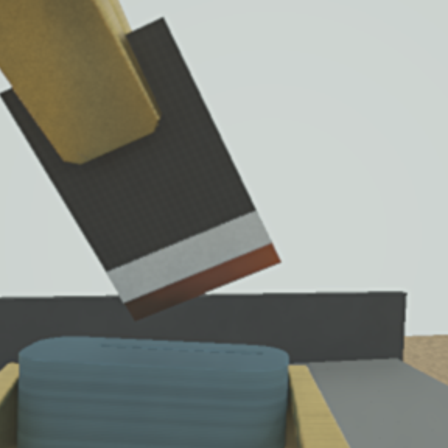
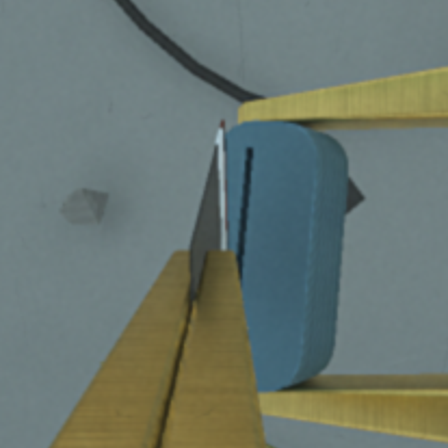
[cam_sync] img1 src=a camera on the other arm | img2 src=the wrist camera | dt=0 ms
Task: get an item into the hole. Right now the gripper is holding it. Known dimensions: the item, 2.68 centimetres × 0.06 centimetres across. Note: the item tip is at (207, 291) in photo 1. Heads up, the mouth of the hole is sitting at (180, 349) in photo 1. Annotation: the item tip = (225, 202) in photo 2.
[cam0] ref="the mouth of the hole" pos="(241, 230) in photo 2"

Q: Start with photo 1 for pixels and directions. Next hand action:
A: Swing the item's tail end 27.7° to the right and 19.2° away from the viewer, pivoting on its tip. Move the item 4.0 mm to the left and 2.2 mm away from the viewer. Then slide it straight in.
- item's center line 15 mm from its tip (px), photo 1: (165, 215)
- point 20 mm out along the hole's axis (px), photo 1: (184, 230)
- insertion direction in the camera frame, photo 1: [-0.04, 1.00, 0.06]
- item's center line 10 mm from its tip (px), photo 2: (219, 231)
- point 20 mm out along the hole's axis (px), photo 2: (182, 229)
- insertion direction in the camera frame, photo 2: [0.31, 0.14, 0.94]
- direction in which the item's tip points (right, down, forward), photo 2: [-0.04, -0.31, 0.95]
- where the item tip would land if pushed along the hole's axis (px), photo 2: (252, 204)
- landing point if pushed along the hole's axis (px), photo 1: (205, 352)
